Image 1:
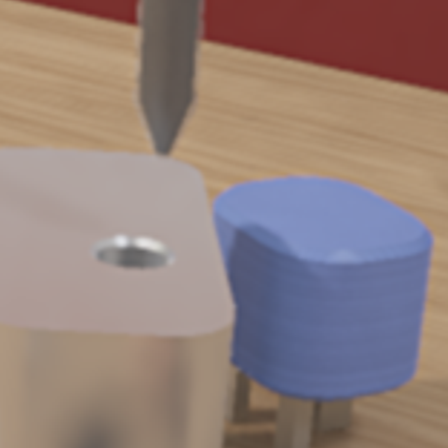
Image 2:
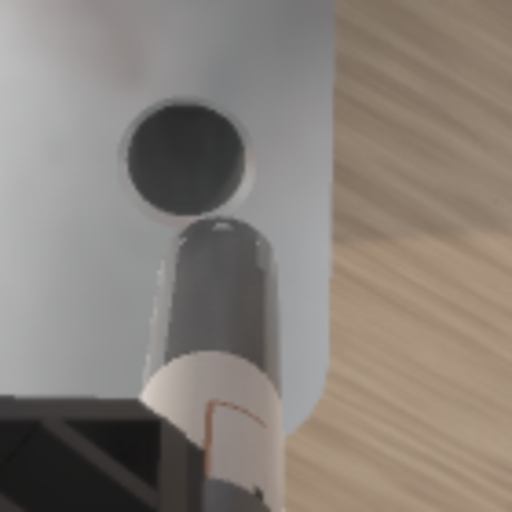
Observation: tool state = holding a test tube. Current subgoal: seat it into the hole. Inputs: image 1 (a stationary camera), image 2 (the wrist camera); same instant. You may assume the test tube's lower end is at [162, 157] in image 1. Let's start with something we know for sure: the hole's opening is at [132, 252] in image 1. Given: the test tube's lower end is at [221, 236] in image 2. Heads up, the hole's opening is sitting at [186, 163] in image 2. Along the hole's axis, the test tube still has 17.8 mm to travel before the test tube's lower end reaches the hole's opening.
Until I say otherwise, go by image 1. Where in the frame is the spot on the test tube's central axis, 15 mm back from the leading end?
[167, 70]
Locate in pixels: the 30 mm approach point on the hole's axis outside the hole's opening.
[146, 84]
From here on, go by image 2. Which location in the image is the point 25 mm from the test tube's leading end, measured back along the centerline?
[215, 338]
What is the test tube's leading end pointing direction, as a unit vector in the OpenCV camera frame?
[-0.01, -0.35, 0.94]
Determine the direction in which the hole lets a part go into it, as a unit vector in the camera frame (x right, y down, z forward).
[-0.03, -0.37, 0.93]
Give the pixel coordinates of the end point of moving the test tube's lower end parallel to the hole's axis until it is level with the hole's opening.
[220, 175]
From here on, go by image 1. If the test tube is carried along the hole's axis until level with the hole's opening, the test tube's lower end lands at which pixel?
[154, 256]
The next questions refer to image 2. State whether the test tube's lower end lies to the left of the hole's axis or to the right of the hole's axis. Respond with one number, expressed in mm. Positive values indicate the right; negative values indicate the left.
4
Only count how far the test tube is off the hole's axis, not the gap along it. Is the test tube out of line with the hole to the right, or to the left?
right
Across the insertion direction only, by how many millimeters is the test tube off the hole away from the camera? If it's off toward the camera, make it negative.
+1 mm
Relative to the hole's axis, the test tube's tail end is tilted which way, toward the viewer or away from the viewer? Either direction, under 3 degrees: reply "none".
none
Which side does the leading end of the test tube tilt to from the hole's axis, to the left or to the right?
Right
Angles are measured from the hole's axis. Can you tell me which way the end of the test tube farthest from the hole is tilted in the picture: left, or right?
Left
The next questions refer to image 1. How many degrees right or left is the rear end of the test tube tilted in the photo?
2° left.
